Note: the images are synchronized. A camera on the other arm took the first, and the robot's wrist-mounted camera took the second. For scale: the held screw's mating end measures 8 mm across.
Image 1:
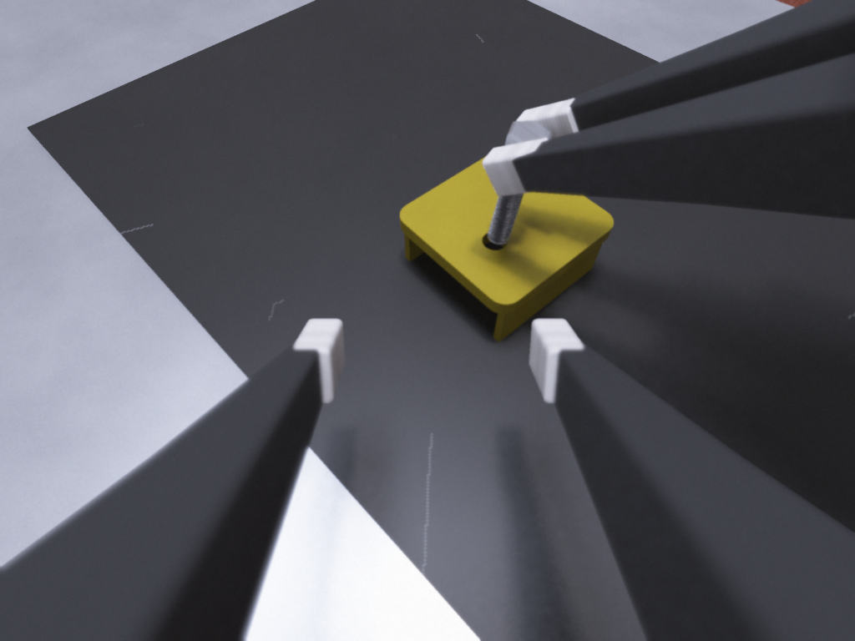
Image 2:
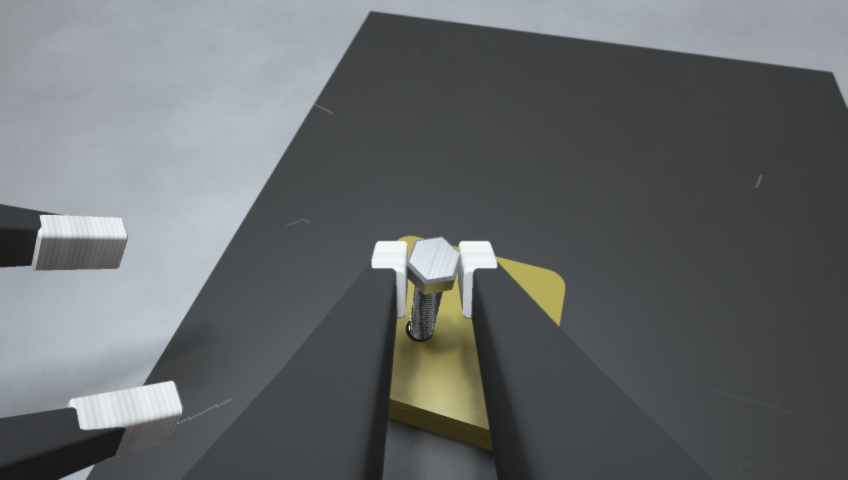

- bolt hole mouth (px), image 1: (494, 240)
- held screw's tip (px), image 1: (498, 237)
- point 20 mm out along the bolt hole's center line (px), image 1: (500, 200)
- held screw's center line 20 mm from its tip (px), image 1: (511, 195)
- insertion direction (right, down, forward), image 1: [0.00, 0.55, 0.83]
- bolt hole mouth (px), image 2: (419, 328)
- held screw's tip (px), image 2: (421, 328)
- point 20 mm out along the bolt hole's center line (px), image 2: (419, 297)
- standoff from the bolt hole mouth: 2.1 mm
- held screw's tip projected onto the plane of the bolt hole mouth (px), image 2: (421, 331)
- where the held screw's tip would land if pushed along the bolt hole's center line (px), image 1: (497, 240)
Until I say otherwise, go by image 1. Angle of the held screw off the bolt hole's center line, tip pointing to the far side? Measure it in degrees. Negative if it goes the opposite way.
-2.5
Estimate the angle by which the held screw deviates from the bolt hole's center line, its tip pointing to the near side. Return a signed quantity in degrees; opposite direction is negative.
2.5
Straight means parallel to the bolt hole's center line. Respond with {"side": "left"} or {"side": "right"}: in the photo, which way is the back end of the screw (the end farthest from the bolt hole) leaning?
{"side": "right"}
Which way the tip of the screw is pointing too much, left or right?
It points too much to the left.
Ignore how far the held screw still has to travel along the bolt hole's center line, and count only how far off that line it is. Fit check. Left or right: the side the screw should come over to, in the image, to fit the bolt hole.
Left
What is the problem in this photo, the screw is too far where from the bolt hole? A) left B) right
B
